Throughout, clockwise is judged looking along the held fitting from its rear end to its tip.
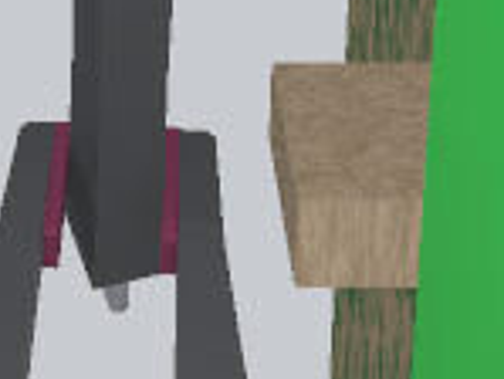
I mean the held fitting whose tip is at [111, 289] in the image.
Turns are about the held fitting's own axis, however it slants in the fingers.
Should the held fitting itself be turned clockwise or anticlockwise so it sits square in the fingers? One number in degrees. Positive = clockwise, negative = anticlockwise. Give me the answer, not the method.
20
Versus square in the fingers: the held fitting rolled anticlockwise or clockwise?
anticlockwise
